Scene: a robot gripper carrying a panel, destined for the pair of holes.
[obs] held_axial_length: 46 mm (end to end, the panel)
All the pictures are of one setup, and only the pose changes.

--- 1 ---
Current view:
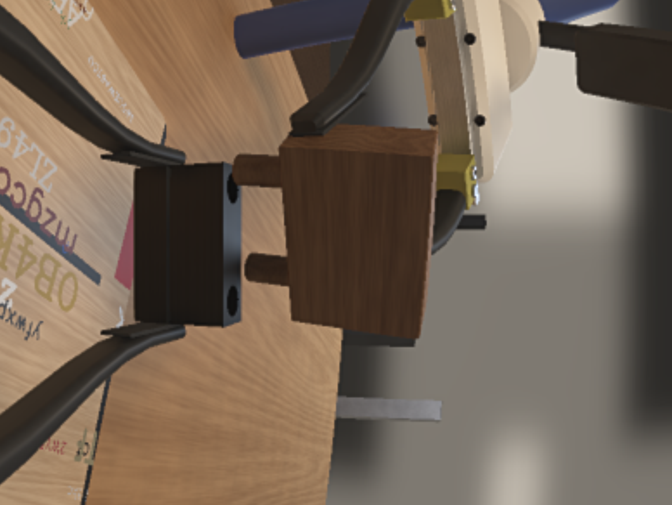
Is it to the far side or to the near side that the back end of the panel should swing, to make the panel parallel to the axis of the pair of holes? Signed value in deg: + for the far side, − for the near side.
1

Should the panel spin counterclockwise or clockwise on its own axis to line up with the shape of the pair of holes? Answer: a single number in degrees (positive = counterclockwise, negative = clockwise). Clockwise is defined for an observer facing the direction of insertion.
-31

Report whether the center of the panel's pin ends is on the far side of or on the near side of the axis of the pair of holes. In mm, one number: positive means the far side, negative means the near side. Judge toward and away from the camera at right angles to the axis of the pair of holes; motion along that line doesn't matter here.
3
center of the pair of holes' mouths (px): (232, 244)

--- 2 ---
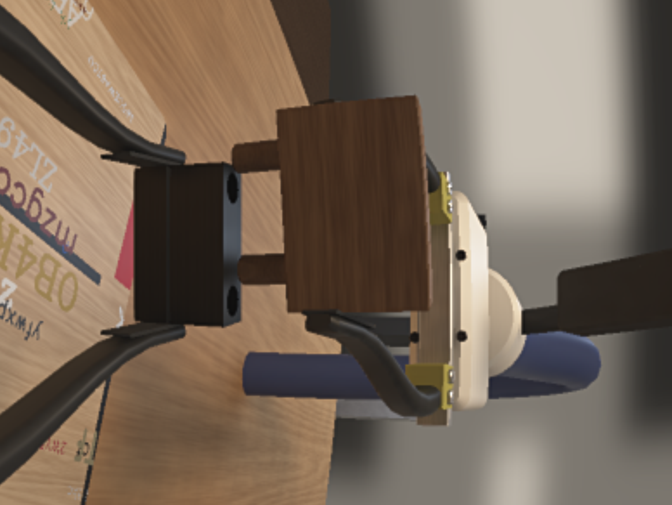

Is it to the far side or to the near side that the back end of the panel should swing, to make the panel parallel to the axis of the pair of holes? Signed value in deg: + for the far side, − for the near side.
0

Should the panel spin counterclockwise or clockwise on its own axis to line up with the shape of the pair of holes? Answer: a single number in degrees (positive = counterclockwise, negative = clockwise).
-2

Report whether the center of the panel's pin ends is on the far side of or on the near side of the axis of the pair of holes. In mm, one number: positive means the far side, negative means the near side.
2
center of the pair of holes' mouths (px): (232, 244)

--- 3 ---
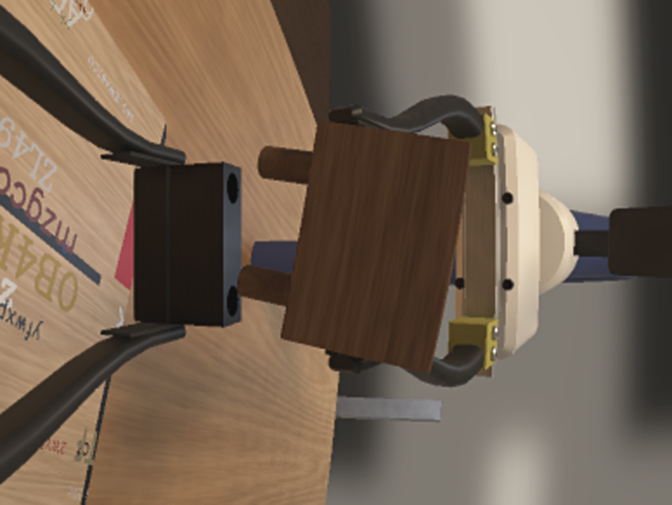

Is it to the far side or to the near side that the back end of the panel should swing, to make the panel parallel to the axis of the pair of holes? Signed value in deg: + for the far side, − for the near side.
0

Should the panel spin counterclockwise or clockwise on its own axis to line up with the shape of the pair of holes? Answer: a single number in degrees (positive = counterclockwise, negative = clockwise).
0

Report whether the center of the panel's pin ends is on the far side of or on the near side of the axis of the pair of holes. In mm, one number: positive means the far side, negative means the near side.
-7
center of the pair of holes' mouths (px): (232, 244)

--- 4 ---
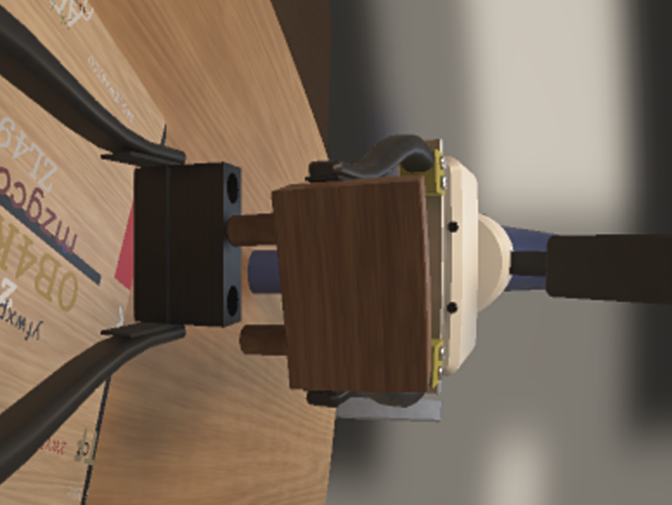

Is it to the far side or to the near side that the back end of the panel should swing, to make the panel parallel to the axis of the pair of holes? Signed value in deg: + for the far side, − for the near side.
1

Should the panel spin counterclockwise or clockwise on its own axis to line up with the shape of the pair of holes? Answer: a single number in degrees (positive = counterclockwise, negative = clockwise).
-11

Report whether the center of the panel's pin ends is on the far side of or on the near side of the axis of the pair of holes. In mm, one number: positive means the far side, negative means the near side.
1
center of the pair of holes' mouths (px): (232, 244)

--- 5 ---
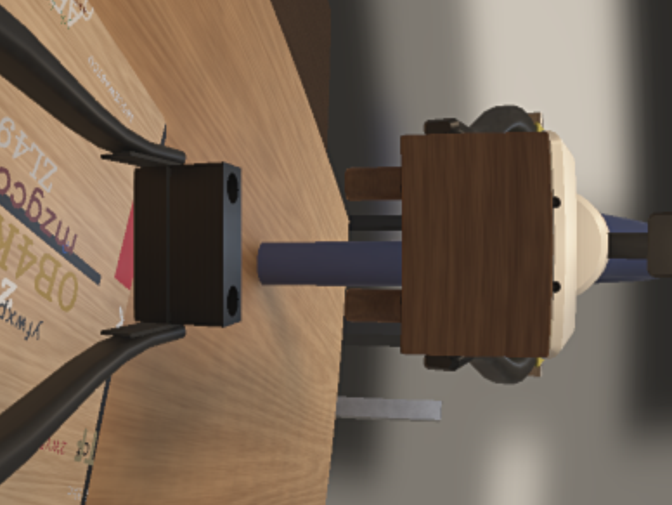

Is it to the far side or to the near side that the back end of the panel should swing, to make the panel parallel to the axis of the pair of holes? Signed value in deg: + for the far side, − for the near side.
0

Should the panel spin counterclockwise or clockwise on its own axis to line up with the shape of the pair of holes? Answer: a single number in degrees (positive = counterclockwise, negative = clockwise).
0

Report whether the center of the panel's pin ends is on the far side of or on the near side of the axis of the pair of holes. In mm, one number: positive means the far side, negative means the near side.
0
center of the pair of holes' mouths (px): (232, 244)

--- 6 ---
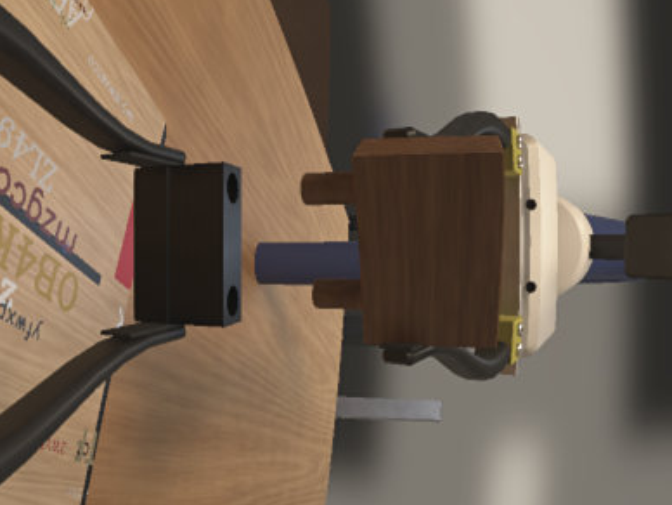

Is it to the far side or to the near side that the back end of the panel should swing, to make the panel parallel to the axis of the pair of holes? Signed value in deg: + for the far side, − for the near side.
0

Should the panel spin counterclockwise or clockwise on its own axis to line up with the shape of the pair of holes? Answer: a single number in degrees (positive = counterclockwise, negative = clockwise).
-24

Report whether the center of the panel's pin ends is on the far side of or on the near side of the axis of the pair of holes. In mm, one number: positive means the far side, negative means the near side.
6
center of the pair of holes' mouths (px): (232, 244)

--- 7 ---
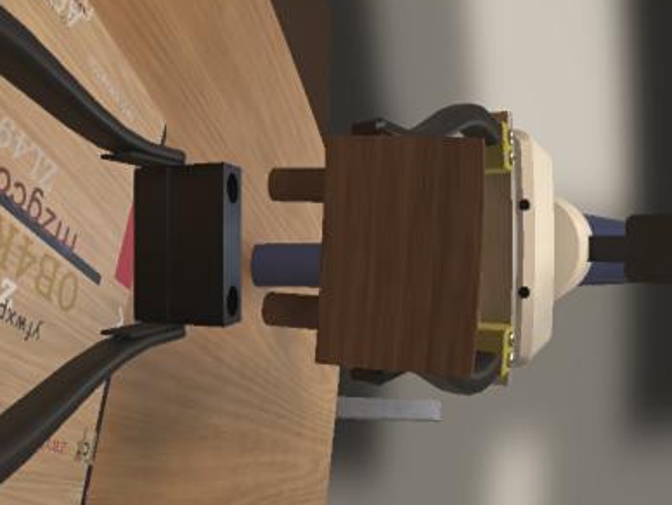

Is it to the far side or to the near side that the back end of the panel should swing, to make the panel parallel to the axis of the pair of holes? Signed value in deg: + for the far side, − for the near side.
-1

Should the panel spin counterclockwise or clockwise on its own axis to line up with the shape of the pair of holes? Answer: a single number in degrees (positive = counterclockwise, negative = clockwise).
0

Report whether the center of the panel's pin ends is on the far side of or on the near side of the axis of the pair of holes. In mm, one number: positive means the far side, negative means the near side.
-10
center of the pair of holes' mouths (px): (232, 244)

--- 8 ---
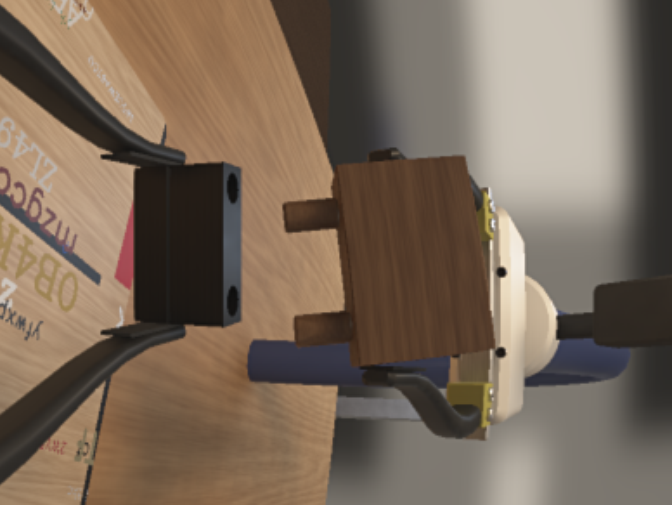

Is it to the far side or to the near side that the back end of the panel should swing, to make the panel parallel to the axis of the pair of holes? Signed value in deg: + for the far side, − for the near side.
-18

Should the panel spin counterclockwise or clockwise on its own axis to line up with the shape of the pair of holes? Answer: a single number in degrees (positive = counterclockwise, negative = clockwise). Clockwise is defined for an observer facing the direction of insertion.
12

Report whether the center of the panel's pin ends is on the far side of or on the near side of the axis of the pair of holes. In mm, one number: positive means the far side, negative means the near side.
1
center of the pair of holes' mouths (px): (232, 244)
